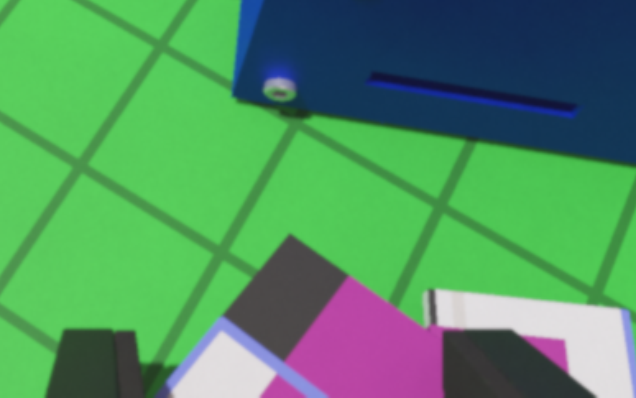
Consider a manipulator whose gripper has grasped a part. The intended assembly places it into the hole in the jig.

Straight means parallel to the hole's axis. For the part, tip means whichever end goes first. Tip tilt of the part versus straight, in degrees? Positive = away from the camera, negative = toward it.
+24.7°
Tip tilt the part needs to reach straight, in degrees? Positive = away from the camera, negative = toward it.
-24.7°
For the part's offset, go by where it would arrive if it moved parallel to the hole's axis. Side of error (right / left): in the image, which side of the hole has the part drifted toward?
Left
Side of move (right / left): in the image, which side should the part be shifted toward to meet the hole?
Right
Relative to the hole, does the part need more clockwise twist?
Yes.
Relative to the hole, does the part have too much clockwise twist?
No.
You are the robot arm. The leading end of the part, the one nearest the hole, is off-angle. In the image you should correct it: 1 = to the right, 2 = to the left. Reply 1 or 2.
2
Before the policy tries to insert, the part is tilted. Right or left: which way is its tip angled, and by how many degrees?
Right, 25.2 degrees
